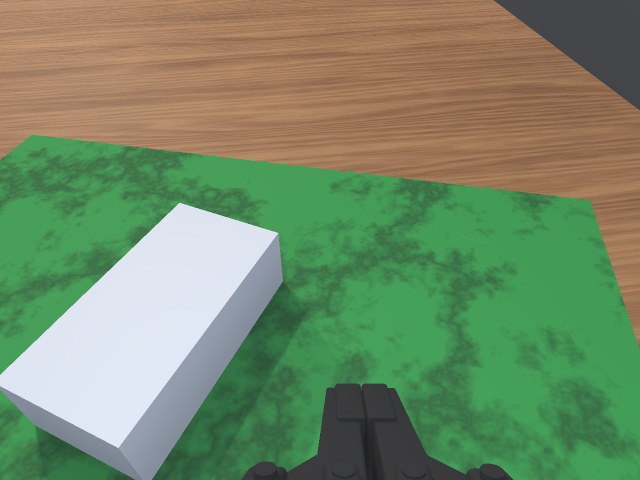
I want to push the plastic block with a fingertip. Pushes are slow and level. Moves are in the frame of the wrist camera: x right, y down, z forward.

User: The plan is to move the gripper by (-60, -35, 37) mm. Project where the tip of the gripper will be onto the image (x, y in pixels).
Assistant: (190, 283)

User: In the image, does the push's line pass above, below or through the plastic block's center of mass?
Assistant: Above it

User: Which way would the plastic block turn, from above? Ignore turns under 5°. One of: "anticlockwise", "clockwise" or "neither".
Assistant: anticlockwise
